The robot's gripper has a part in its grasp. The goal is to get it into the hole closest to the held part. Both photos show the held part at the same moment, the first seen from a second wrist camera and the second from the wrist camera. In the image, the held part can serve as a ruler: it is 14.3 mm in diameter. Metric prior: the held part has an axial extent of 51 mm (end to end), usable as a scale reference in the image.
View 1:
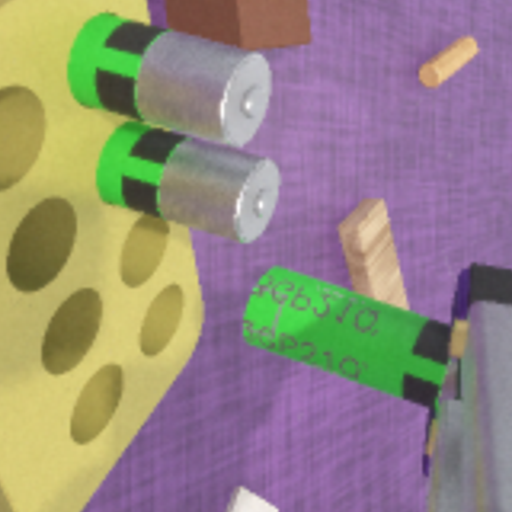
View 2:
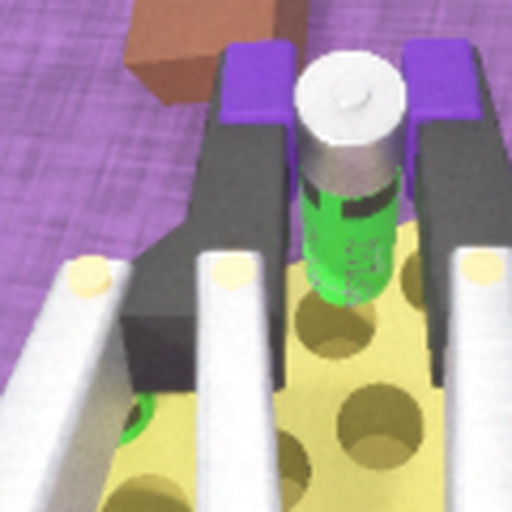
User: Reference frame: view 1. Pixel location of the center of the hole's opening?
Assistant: [145, 248]
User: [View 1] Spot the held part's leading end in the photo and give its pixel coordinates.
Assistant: [263, 304]
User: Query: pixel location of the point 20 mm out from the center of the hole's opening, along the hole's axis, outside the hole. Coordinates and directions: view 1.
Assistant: [245, 278]
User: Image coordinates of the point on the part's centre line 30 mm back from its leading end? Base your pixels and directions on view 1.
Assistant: [420, 359]
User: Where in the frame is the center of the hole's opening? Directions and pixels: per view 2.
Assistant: [335, 319]
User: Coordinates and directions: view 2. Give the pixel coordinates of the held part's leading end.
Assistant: [349, 265]
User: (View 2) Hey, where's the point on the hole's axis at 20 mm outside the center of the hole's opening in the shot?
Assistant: [332, 267]
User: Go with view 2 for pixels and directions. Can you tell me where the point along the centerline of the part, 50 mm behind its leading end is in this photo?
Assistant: [351, 95]
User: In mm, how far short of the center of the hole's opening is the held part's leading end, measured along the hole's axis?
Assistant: 25 mm
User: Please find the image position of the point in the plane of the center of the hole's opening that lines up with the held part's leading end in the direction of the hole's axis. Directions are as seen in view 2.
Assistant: [351, 330]
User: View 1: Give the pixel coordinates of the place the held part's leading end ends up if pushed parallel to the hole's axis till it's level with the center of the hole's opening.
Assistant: [137, 265]
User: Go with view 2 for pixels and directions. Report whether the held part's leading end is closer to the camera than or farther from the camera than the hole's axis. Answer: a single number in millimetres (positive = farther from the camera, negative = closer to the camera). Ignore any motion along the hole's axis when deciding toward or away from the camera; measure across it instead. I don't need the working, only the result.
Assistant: -2
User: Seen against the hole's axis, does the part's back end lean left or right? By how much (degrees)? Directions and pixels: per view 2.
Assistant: right, 1.0 degrees
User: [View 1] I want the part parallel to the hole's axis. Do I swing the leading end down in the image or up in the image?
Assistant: down
